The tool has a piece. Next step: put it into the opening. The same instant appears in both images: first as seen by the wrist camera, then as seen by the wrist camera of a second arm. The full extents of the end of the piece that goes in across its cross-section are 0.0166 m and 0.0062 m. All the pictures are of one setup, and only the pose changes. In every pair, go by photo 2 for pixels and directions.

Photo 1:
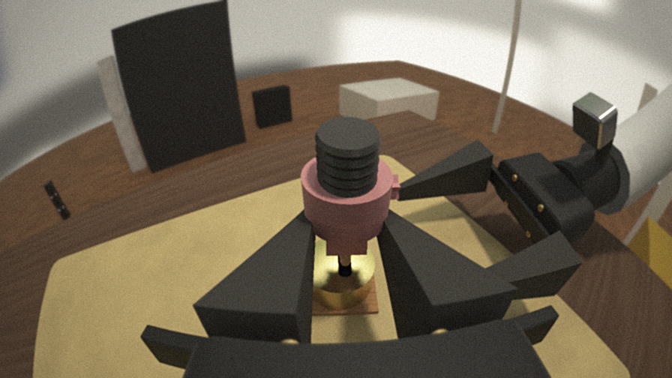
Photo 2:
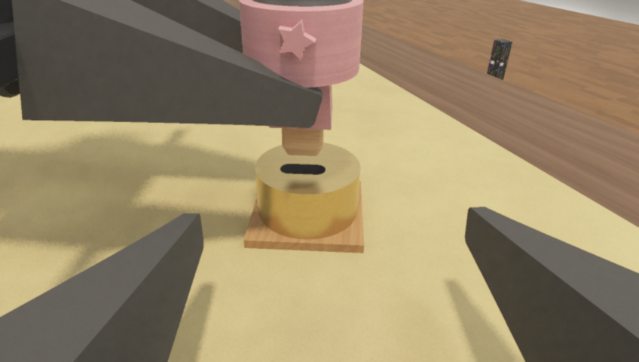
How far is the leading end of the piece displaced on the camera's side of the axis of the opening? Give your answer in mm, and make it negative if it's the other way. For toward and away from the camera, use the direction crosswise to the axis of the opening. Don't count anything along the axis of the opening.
0
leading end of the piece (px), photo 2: [302, 152]
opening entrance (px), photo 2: [302, 169]
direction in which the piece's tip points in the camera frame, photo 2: [-0.01, 0.85, 0.53]

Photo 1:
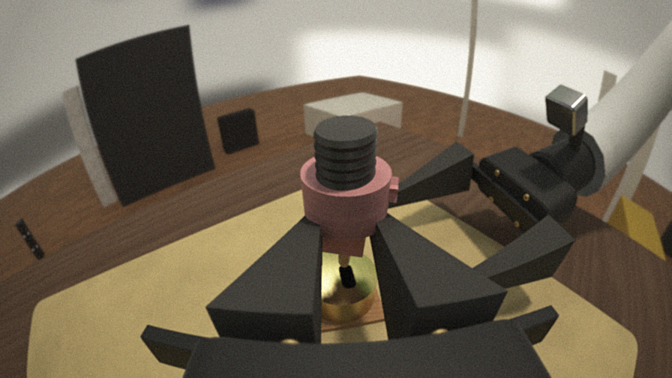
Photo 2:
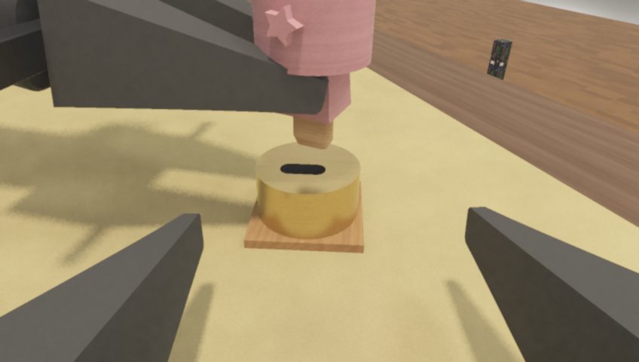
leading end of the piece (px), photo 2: [312, 144]
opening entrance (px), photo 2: [302, 169]
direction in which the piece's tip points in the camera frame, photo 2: [-0.01, 0.85, 0.53]

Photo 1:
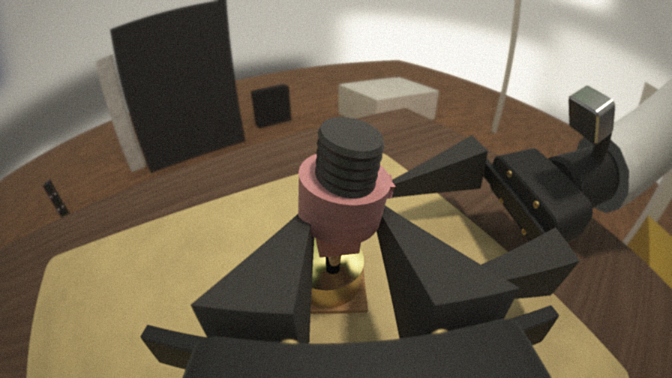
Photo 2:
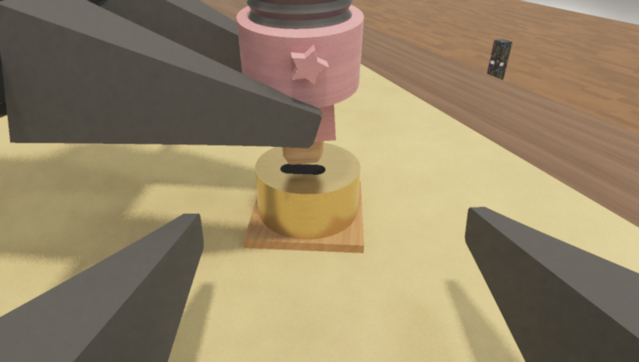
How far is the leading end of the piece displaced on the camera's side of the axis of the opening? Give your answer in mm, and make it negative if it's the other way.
0
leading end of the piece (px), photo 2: [303, 160]
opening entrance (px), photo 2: [302, 169]
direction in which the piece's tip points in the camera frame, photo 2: [-0.01, 0.78, 0.62]

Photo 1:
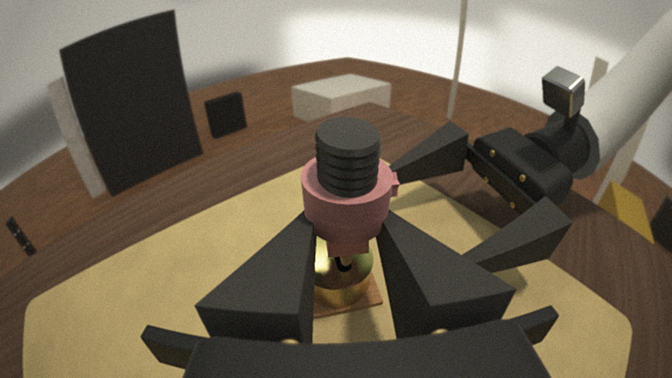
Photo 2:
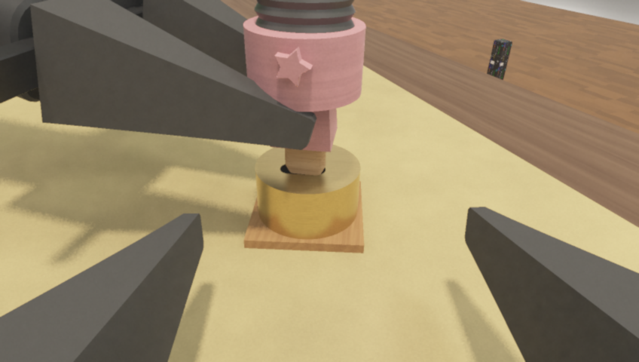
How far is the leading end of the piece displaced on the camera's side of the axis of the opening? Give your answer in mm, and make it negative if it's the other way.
2
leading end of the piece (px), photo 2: [305, 171]
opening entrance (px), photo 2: [302, 169]
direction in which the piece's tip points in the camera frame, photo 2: [-0.01, 0.85, 0.53]

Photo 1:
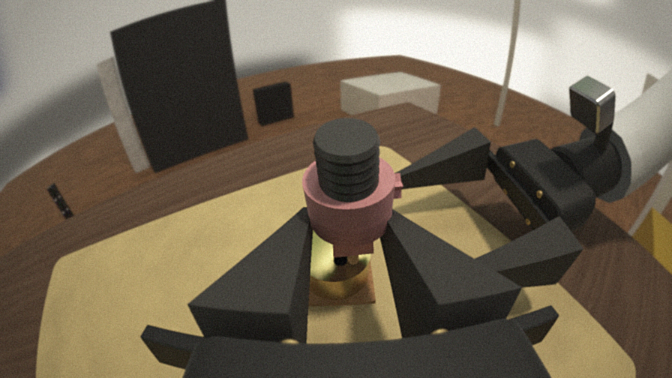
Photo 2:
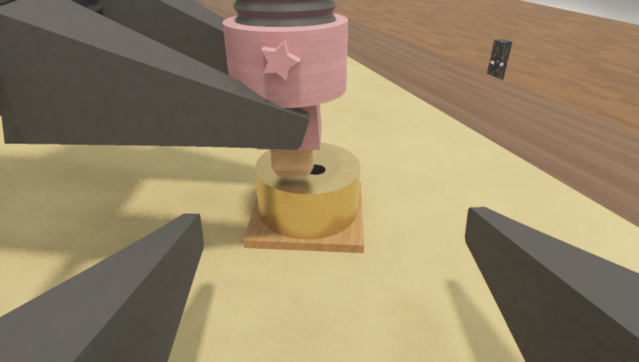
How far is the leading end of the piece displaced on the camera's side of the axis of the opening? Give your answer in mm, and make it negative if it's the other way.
7
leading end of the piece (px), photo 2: [292, 173]
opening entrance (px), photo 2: [302, 169]
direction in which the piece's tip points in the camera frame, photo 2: [0.01, 0.87, 0.49]
